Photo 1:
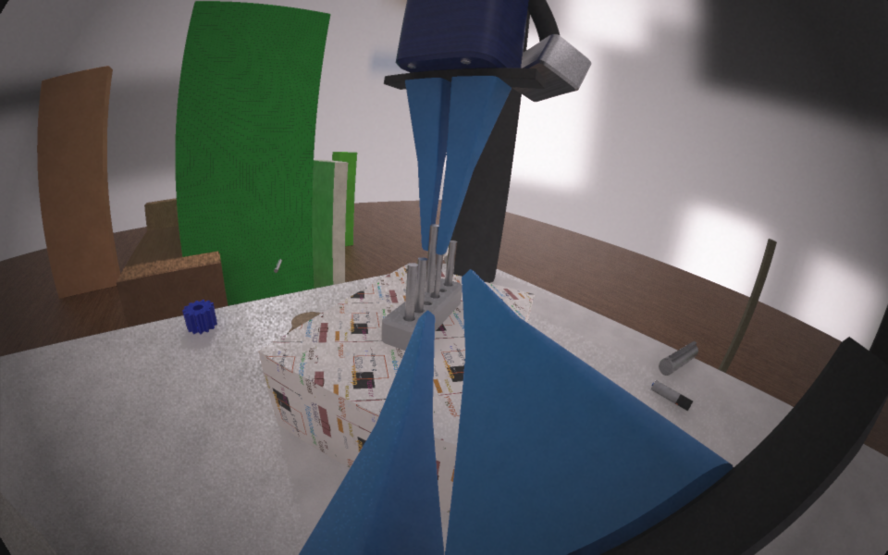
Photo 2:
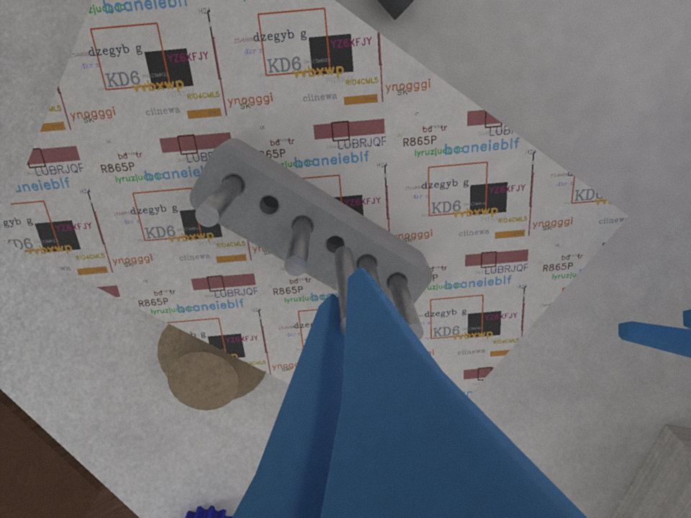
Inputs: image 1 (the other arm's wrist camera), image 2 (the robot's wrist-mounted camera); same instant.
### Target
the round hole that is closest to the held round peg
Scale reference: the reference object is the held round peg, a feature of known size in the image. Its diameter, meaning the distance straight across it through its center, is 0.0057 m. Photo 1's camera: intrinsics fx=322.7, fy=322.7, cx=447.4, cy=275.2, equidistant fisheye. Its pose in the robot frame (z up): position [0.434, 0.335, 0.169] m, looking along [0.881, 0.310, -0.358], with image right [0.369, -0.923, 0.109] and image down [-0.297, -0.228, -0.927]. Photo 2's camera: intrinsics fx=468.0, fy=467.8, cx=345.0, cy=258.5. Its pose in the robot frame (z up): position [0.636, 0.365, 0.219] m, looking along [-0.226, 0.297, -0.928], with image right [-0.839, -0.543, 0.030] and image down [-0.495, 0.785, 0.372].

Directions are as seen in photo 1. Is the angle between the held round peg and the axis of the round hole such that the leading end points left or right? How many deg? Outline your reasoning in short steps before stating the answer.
Leading end at (429, 290)
30 mm back along its center line: (433, 245)
If it were straight, that would be at (434, 244)
The difference has a component of 0.6 px left
At about 1.68 px/mm, that's 0.6 / 1.68 = 0.4 mm
Its rear end leans asin(0.4 / 30) = 1° that way, so its leading end points right
Answer: right, 1 degree
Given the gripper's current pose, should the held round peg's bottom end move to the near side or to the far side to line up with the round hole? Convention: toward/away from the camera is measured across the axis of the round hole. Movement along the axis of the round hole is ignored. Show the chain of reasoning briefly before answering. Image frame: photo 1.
Photo 1: leading end at (429, 290), round hole at (427, 302)
Photo 2: leading end at (343, 254), round hole at (335, 245)
Let g be the gap along the axis, d the offset away from photo 1's camera, and s the offset to the right in photo 1
s ≈ 0.8 mm
In photo 1 it looks 7.6 mm out along the axis: 0.9 g + 0.44 d = 7.6
In photo 2 it looks 2.5 mm across the axis (right is positive): -0.98 d + 0.2 s = 2.5
Solving: g = 9.6 mm, d = -2.4 mm
Answer: far side
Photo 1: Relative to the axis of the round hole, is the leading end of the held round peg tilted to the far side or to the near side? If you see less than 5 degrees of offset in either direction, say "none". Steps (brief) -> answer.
If it were straight, the held round peg would be seen about 66° from end-on
It's seen about 65° from end-on
Its rear end leans 66 - 65 = 1° to the near side, so its leading end points to the far side
Answer: none
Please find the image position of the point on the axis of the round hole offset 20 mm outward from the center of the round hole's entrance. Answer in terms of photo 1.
(429, 274)
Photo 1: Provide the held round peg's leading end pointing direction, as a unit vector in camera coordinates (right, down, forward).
[-0.10, 0.92, 0.38]
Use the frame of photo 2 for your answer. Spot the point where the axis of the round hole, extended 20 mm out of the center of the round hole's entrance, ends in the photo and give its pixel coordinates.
(335, 269)
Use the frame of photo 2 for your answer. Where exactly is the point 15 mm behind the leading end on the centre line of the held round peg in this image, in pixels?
(346, 275)
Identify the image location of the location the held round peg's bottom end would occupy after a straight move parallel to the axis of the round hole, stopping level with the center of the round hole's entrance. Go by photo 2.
(342, 243)
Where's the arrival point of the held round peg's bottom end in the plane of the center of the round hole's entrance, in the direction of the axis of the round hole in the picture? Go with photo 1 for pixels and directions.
(428, 304)
